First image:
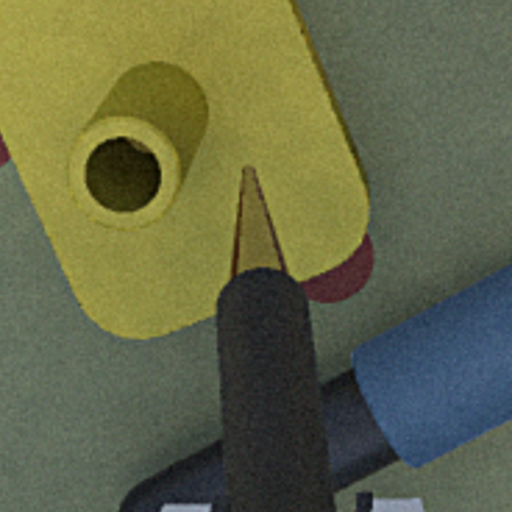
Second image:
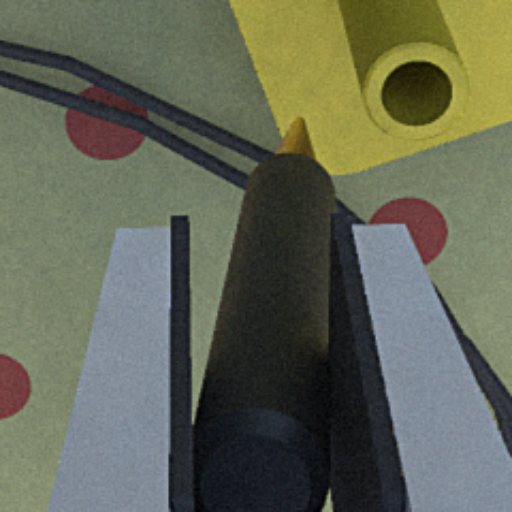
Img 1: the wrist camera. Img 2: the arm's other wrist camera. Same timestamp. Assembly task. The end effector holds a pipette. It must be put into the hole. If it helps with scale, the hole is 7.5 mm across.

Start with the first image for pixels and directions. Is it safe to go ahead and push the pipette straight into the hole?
Not yet. Swing the pipette's tail end 6° left and 11° toward the top of the picture, pivoting on its tip. Shift the pipette 12.5 mm left and 1.6 mm toward the bottom of the picture. Then push it straight in.

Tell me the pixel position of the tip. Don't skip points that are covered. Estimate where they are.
(248, 170)

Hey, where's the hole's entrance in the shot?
(122, 175)

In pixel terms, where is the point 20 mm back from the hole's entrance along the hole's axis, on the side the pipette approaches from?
(95, 225)

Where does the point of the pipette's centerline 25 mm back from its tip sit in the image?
(260, 291)

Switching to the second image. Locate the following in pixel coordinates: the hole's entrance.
(416, 93)

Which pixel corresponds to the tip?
(299, 122)

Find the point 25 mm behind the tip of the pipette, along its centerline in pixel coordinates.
(291, 186)

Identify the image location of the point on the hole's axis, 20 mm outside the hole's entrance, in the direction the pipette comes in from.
(445, 180)

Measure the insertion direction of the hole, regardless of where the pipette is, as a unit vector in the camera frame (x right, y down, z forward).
[-0.02, -0.34, 0.94]

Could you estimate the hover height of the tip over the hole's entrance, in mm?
4.6

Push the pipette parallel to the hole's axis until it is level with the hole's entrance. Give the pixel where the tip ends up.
(296, 103)

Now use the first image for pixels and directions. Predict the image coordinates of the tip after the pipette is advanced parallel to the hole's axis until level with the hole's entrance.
(252, 160)
